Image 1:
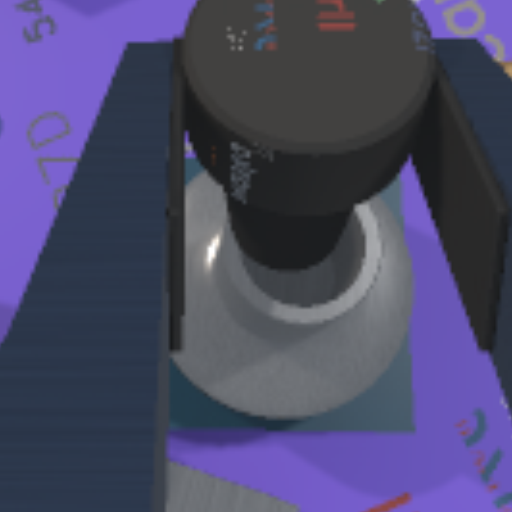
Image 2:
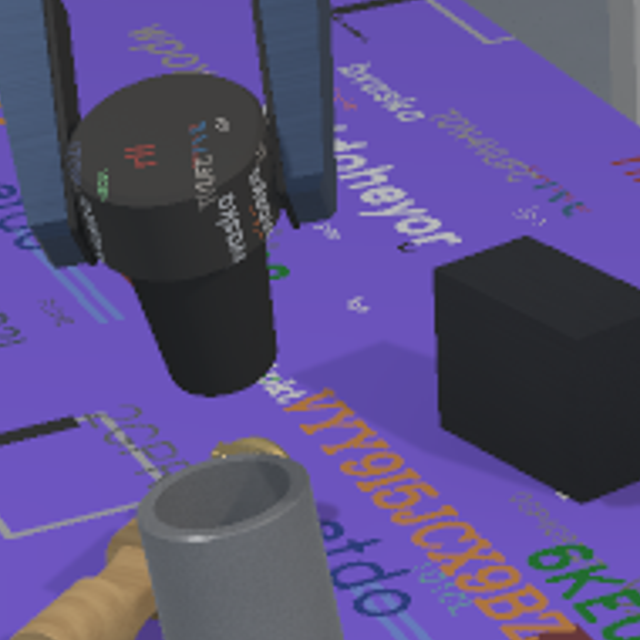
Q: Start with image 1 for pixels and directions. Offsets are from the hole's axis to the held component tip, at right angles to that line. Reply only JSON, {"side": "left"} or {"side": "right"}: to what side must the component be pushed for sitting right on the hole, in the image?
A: {"side": "right"}

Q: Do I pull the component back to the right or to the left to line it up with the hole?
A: right

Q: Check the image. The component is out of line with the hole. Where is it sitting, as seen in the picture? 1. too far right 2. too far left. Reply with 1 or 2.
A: 2

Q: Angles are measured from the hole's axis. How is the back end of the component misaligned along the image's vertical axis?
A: Tilted up
